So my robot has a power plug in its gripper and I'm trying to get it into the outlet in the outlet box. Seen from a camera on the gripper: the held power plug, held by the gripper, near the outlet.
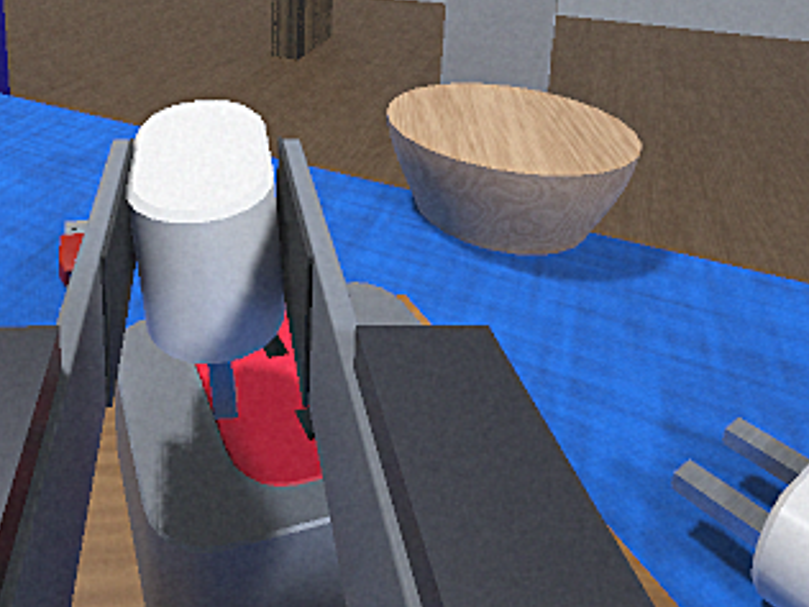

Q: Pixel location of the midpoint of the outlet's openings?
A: (291, 381)
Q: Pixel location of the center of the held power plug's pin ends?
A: (224, 357)
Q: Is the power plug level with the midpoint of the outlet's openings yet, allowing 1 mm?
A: No
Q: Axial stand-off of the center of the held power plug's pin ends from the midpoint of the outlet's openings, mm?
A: 14 mm
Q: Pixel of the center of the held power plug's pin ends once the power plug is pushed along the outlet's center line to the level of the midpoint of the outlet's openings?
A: (224, 418)
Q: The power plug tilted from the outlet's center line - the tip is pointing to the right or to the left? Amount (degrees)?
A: 6 degrees right
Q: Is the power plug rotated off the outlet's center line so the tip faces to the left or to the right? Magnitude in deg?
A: 6 degrees right
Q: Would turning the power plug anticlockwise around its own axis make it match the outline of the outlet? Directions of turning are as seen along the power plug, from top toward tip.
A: Yes
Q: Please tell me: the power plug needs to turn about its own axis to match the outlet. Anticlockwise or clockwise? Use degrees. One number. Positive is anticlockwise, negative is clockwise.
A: +15
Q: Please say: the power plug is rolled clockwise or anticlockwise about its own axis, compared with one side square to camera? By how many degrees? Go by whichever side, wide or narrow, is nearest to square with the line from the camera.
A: 4 degrees clockwise
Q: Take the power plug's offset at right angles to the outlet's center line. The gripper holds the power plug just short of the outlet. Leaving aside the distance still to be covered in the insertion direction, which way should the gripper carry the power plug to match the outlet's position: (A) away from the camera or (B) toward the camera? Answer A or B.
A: A
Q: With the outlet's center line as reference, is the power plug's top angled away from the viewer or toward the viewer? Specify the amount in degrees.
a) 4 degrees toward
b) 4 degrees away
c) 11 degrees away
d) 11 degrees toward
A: a
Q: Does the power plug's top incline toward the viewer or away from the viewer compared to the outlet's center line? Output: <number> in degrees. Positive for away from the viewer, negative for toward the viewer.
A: -4
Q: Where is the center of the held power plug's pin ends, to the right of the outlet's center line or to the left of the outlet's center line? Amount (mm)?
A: 13 mm left
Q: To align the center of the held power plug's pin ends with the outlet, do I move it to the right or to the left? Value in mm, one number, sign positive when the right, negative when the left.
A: +13
